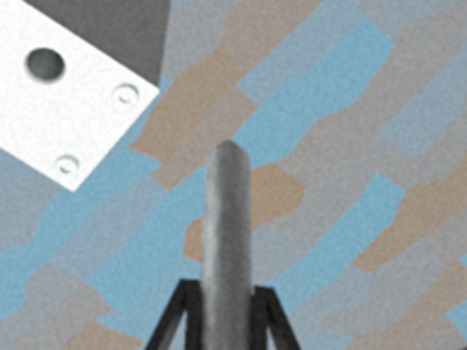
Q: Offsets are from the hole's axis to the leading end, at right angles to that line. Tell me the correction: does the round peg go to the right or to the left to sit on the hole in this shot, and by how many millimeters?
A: To the left, 42.0 millimeters
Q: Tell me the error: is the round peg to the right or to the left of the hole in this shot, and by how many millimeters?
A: To the right, 42.0 millimeters
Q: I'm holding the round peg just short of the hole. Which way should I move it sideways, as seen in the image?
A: Left.
